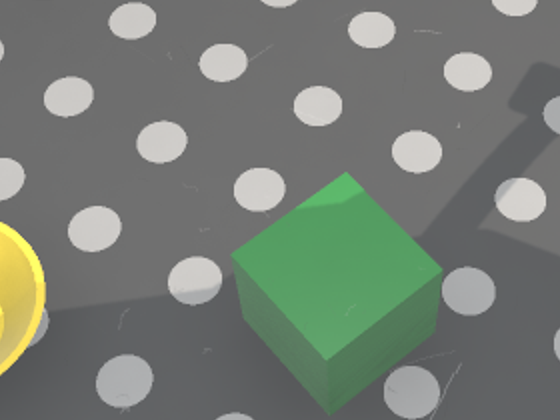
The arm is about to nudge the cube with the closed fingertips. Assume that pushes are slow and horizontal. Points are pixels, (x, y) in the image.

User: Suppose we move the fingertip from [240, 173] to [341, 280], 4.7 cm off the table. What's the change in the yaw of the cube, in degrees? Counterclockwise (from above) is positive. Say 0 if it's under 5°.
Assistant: 0
